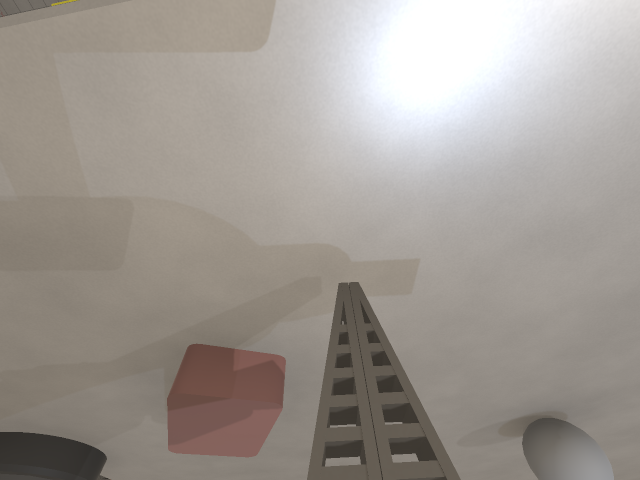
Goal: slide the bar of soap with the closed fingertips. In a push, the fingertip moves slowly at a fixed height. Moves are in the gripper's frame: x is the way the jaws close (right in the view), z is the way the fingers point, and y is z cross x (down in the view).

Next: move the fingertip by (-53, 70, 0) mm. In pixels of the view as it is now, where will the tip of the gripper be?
(239, 391)

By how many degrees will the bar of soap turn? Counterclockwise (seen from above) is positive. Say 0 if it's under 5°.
0

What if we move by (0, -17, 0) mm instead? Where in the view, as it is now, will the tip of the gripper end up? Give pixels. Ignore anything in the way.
(349, 255)

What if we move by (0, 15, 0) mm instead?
(346, 318)

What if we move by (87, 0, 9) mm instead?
(571, 263)

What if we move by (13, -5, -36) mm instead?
(423, 390)
